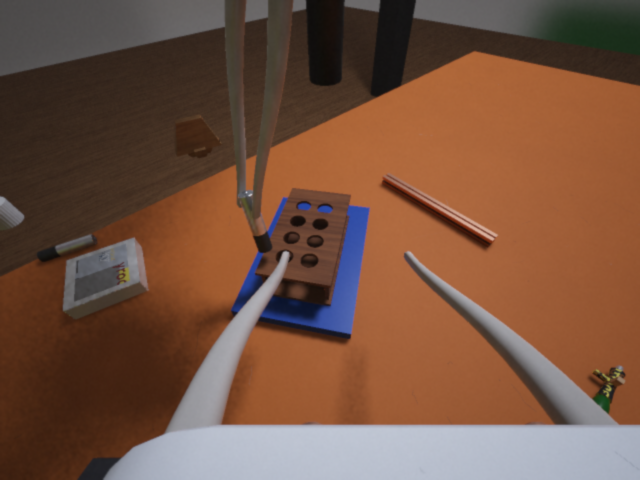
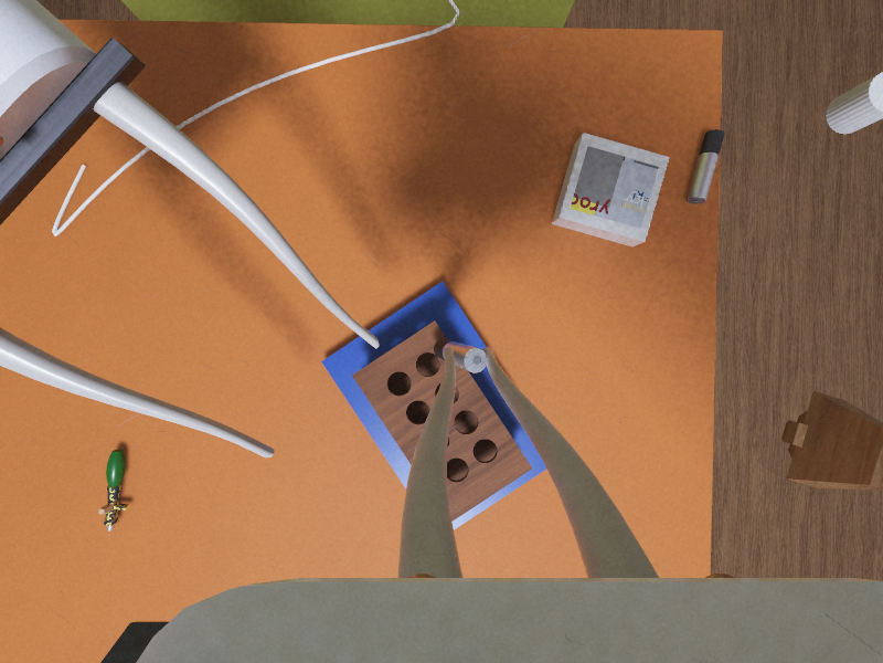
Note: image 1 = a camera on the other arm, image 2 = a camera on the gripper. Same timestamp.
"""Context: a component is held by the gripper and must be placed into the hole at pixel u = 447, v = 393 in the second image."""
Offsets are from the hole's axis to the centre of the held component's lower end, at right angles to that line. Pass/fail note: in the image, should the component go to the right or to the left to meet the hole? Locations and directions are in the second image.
To the right

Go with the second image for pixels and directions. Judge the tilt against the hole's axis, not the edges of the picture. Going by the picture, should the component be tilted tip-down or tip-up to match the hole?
tip-down

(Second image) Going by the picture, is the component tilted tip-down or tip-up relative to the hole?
tip-up

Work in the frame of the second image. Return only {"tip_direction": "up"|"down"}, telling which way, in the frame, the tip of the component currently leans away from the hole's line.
{"tip_direction": "up"}

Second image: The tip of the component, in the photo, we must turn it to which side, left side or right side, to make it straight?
right

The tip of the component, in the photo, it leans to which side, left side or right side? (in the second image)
left

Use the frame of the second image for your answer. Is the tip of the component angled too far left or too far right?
Too far left

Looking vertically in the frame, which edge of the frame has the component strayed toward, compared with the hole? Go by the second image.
The top edge
